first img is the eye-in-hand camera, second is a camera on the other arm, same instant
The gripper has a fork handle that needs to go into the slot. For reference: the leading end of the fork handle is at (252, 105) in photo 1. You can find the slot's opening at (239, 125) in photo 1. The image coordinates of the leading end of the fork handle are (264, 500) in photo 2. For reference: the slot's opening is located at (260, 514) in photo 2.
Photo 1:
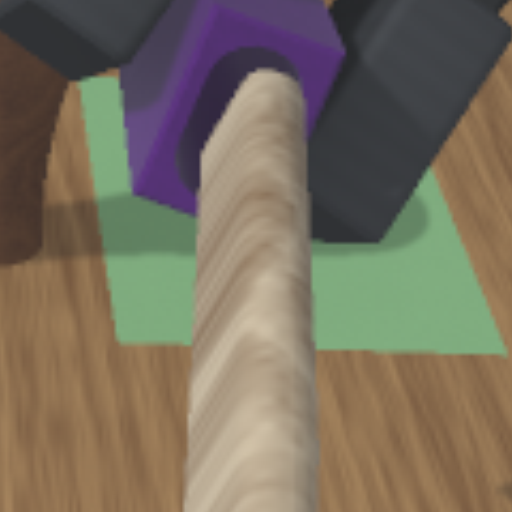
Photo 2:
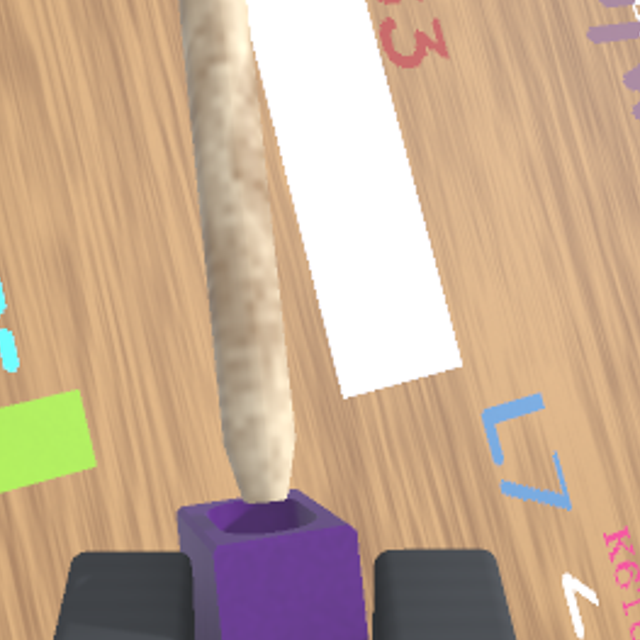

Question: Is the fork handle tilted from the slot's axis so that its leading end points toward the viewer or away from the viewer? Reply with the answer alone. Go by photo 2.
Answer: toward
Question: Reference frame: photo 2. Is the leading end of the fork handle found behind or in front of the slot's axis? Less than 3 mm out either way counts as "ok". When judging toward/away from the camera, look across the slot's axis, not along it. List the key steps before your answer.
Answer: Photo 2: leading end at (264, 500), slot at (260, 514)
Photo 1: leading end at (252, 105), slot at (239, 125)
Let g be the gap along the axis, d the offset away from photo 2's camera, and s the offset to the right in photo 2
s ≈ 0.4 mm
In photo 2 it looks 1.0 mm out along the axis: 0.98 g + 0.21 d = 1.0
In photo 1 it looks 1.2 mm across the axis (right is positive): -0.74 d - 0.67 s = 1.2
Solving: g = 1.4 mm, d = -2.0 mm
So: ok
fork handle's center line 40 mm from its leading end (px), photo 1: (251, 437)
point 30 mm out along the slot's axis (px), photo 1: (282, 297)
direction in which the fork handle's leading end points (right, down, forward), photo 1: [0.00, -0.37, 0.93]
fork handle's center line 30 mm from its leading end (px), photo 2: (220, 82)
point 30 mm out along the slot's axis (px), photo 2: (215, 94)
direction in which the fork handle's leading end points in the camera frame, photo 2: [0.11, 0.98, -0.17]
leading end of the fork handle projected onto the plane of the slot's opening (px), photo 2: (267, 520)
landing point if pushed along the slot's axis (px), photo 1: (250, 99)
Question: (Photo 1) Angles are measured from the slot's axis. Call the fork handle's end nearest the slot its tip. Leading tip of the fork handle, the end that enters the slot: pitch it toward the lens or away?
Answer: Away
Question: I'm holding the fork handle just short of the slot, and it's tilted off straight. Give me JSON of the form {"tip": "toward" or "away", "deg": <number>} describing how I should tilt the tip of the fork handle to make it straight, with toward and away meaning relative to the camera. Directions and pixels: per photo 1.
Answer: {"tip": "away", "deg": 6}
